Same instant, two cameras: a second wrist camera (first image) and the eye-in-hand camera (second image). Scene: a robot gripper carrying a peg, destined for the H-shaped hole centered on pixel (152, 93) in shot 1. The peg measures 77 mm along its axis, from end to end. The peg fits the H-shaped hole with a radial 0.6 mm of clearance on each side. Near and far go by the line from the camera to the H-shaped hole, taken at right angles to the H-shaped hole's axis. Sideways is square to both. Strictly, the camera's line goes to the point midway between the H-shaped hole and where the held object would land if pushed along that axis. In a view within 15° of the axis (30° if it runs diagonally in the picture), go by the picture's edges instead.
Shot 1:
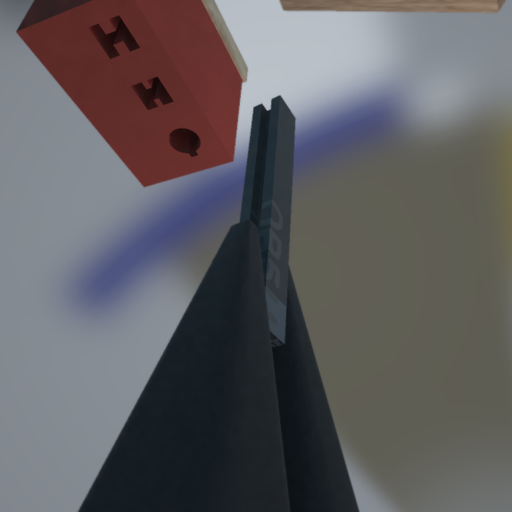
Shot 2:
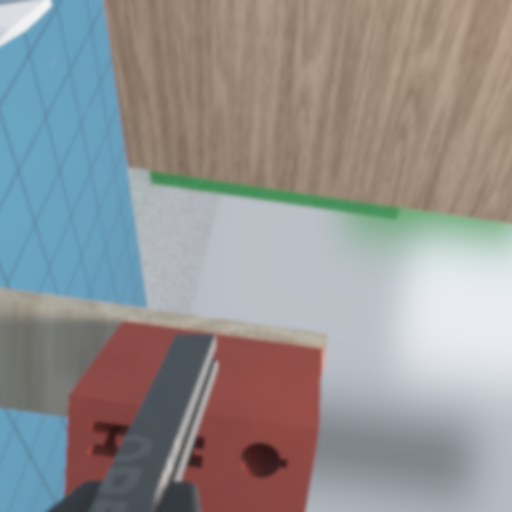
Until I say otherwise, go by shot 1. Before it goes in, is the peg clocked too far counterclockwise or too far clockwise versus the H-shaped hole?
counterclockwise

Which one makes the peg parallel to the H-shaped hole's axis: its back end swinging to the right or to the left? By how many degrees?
right, 1.1°

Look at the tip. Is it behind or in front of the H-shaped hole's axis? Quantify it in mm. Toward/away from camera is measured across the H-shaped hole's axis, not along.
in front, 22.4 mm

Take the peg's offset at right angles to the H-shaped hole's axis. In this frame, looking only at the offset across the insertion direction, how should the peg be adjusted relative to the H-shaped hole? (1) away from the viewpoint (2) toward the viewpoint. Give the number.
1

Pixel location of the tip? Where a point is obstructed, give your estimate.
[274, 112]

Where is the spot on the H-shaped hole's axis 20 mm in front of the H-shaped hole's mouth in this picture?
[142, 131]

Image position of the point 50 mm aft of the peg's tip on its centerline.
[263, 243]

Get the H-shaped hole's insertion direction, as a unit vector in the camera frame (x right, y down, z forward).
[0.00, -0.80, 0.60]

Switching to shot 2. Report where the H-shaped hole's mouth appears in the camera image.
[185, 450]

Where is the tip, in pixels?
[197, 351]

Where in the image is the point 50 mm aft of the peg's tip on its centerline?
[140, 488]

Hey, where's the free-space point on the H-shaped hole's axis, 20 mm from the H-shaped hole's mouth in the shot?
[169, 494]

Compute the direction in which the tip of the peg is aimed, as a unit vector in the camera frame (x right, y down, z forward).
[0.01, -0.32, 0.95]

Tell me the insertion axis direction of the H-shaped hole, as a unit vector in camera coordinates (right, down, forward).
[0.01, -0.30, 0.95]

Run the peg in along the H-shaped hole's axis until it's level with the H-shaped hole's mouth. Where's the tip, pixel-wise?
[214, 310]

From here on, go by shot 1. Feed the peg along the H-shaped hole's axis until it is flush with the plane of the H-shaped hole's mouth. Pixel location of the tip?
[277, 63]
